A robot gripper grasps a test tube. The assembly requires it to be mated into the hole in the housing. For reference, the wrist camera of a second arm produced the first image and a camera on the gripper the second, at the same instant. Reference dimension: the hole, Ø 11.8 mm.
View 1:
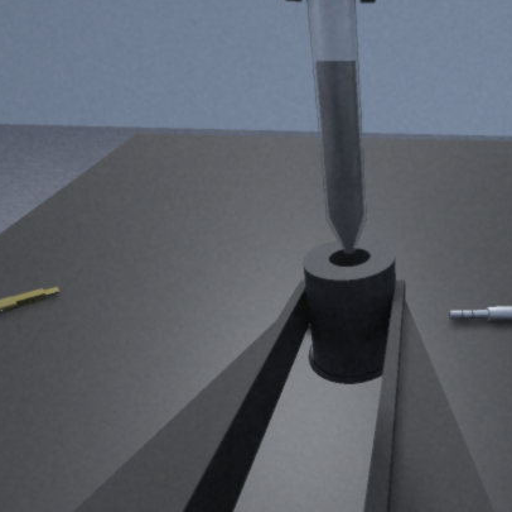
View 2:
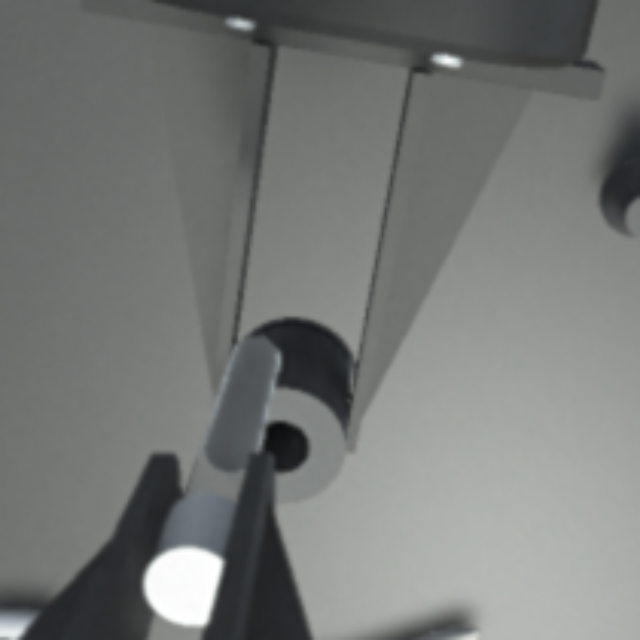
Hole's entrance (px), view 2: (280, 447)
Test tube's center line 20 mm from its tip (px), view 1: (342, 156)
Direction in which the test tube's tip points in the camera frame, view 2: [0.01, -0.34, 0.94]
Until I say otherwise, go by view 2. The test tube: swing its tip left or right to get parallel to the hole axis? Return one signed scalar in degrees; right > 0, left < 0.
0.0
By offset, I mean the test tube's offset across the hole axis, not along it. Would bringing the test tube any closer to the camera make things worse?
Yes
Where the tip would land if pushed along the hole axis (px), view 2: (270, 306)
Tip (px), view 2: (260, 341)
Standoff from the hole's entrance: 16.1 mm
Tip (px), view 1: (349, 251)
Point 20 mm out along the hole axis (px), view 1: (345, 189)
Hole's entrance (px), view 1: (349, 257)
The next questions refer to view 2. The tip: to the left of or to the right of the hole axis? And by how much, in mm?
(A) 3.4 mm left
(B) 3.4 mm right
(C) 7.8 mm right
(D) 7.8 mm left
D
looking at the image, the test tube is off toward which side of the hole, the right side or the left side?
the left side
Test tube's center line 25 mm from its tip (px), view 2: (241, 409)
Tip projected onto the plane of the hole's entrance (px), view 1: (353, 317)
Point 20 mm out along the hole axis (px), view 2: (269, 503)
